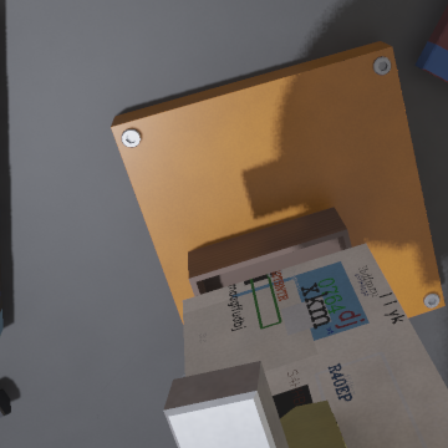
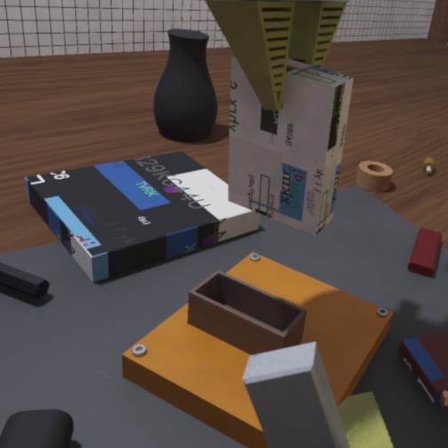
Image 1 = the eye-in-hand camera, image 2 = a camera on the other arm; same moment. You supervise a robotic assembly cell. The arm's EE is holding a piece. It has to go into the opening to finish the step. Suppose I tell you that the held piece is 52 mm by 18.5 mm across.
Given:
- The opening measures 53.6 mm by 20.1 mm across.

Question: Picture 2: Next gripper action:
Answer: Swing the piece's back end 2° right and 3° away from the camera, pivoting on its leading end. Move the piece 11 mm left and 18 mm toward the camera. Then guide it straight in.
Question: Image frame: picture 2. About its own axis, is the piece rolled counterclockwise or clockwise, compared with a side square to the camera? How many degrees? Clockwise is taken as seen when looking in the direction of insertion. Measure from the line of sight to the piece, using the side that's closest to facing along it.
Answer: Clockwise, 29°
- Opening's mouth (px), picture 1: (277, 283)
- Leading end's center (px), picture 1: (283, 298)
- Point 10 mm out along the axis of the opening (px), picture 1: (281, 296)
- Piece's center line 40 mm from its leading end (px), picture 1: (311, 397)
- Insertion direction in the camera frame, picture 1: [-0.19, -0.30, 0.93]
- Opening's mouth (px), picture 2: (248, 301)
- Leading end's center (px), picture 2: (280, 209)
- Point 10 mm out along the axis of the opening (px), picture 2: (250, 285)
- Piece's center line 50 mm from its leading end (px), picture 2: (287, 120)
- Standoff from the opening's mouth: 47 mm
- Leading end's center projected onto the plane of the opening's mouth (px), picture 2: (270, 281)
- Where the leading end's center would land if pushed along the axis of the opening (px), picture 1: (263, 231)
